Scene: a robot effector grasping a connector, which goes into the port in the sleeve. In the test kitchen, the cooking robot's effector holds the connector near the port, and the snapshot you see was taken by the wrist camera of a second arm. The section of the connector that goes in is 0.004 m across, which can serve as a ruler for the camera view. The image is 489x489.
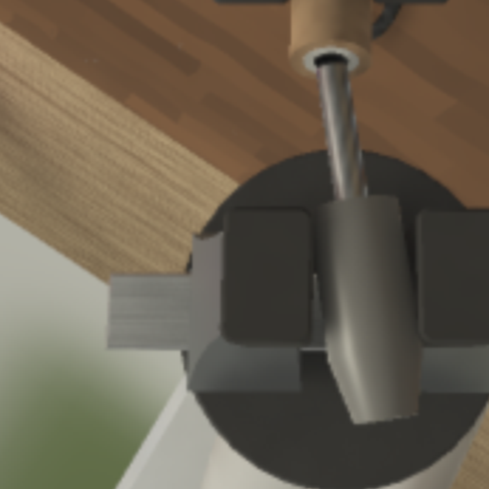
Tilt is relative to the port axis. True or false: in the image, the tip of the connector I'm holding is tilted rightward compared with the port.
False
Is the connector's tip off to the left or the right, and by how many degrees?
The left, 8.4°
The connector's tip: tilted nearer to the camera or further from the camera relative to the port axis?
Nearer
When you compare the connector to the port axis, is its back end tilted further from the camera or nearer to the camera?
Further
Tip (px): (331, 64)
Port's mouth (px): (331, 61)
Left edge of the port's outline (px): (313, 61)
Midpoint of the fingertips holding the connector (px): (365, 274)
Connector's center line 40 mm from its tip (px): (383, 401)
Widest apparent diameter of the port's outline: 36 px
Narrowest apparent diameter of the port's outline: 18 px
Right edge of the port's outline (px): (349, 61)
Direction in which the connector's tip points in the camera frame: [-0.15, -0.91, 0.38]
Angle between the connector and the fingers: 94.1°
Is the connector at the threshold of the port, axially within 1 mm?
Yes
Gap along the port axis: 0.4 mm
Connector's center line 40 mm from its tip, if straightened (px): (331, 394)
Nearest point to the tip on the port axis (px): (331, 64)
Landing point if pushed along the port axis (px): (331, 61)
